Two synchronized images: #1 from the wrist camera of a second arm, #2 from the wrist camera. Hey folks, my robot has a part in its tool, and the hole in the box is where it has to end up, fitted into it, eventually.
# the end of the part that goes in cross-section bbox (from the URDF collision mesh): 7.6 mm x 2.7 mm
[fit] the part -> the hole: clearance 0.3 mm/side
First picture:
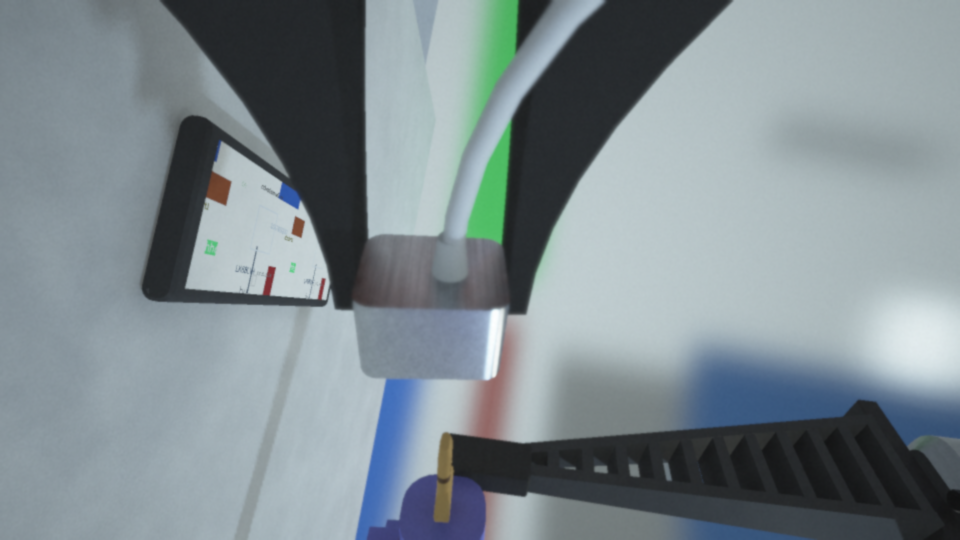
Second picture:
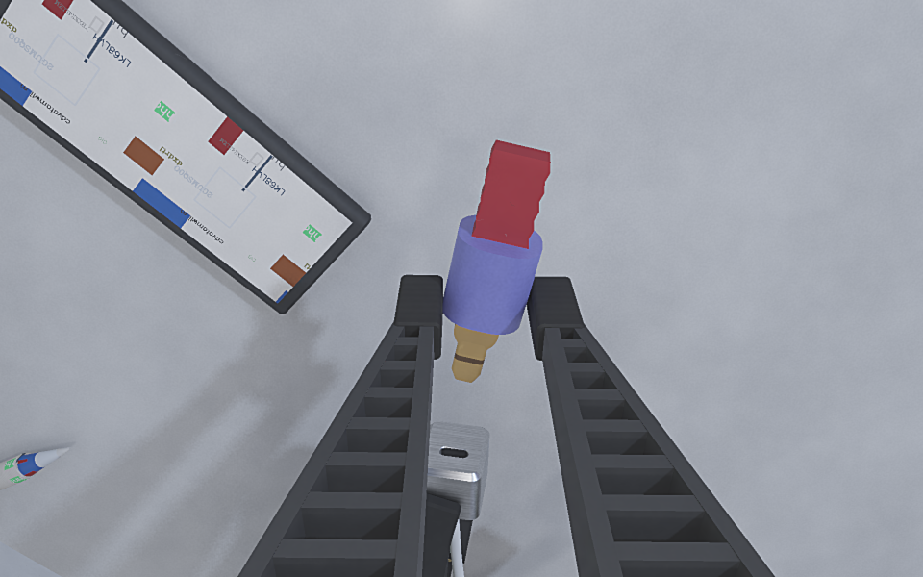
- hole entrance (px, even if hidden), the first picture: (446, 344)
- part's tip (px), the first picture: (445, 441)
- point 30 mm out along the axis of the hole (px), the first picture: (442, 442)
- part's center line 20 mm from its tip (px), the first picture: (443, 505)
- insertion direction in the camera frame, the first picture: [0.08, -0.79, -0.61]
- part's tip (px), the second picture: (463, 379)
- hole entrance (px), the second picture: (454, 452)
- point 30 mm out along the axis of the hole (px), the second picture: (455, 363)
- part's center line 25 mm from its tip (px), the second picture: (484, 298)
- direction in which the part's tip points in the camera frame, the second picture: [-0.20, 0.84, 0.50]
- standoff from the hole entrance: 25.7 mm
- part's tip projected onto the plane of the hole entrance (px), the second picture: (461, 454)
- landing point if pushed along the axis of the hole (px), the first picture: (449, 354)

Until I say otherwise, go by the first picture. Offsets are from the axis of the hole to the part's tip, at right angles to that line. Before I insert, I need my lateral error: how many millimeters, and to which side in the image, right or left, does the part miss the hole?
0.7 mm, right

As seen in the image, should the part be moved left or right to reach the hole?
Left

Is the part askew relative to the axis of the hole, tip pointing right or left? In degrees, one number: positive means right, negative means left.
-1

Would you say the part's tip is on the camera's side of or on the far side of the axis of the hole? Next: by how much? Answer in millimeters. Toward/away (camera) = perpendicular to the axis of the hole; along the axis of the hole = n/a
2.3 mm to the camera's side

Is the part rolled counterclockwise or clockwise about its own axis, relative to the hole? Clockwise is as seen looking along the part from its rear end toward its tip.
counterclockwise

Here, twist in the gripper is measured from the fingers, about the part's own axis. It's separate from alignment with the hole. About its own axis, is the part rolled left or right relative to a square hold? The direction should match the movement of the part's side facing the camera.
right

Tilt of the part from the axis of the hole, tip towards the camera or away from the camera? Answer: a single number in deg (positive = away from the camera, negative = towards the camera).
10

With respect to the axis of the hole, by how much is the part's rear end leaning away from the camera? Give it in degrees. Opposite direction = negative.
-10
